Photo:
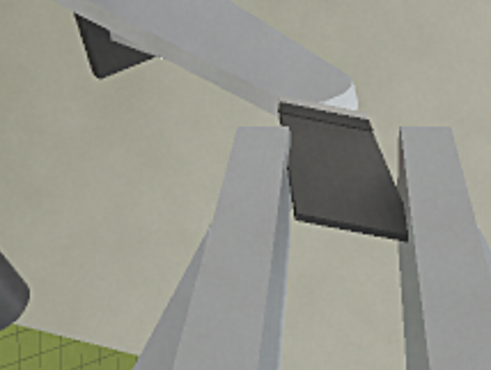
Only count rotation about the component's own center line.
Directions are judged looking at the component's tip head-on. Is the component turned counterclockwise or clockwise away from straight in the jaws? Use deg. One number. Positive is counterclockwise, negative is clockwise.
12
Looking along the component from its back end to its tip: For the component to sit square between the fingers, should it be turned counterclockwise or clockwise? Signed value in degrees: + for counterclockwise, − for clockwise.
12
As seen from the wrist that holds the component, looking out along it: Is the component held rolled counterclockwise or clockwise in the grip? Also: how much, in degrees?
clockwise, 12°
